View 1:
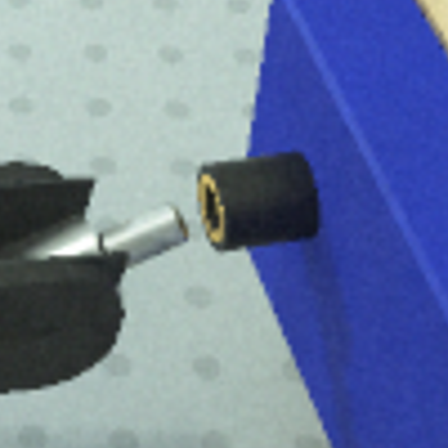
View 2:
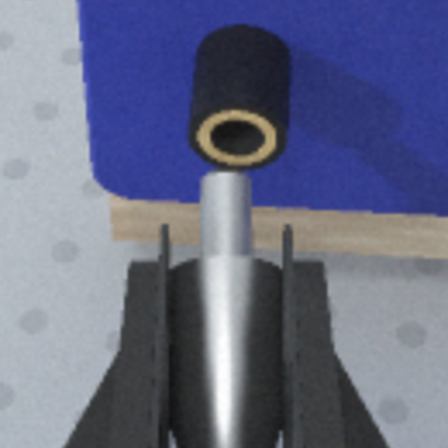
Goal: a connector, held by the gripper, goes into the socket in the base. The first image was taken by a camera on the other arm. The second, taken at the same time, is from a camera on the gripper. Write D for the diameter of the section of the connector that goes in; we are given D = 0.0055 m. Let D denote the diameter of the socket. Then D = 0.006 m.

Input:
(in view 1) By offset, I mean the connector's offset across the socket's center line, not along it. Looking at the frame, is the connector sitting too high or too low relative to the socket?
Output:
Too low
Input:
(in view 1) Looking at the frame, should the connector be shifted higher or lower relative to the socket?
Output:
Higher
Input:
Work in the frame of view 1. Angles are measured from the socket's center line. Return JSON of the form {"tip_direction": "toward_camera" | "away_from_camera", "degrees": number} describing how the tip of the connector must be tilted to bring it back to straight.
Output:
{"tip_direction": "away_from_camera", "degrees": 14}
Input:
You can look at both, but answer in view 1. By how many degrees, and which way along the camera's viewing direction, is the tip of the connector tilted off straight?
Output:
14° toward the camera
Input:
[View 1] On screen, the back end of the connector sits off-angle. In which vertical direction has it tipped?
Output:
Down
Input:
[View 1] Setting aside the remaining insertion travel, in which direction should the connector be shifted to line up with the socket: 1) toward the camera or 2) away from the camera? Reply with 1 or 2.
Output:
1
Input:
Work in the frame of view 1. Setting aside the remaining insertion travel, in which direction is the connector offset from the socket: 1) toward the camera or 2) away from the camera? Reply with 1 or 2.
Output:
2
